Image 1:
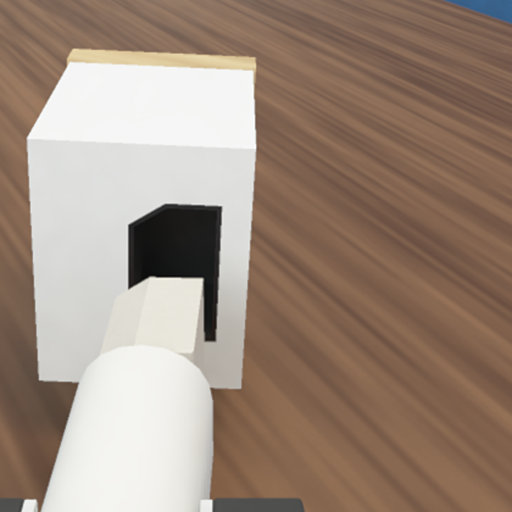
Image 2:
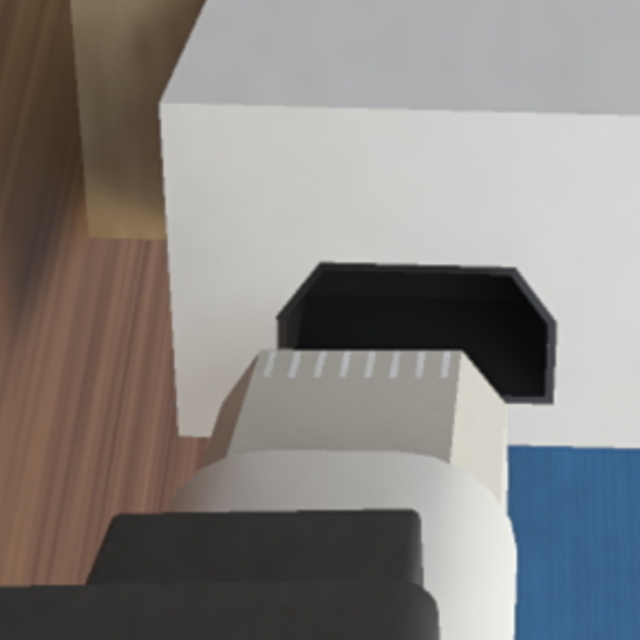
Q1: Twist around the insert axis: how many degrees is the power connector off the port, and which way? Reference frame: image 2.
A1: 3°, counterclockwise
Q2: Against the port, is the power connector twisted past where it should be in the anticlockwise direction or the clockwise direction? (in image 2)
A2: anticlockwise
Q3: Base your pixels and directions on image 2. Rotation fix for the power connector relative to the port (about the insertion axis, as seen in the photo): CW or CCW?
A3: CW
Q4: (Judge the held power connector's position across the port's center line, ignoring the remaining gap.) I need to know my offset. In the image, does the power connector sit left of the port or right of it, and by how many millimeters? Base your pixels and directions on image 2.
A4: Left of it, 4 mm
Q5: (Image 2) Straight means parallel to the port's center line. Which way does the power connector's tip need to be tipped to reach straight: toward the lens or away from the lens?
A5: Toward the lens, by 2°.
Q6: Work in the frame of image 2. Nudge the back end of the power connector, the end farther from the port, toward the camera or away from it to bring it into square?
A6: Away from it
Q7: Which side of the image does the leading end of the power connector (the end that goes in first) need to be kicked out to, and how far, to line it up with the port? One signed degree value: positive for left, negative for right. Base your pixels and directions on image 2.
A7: 2°
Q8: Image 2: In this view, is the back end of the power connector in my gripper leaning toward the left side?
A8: Yes
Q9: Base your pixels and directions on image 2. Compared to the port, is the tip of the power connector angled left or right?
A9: Right.
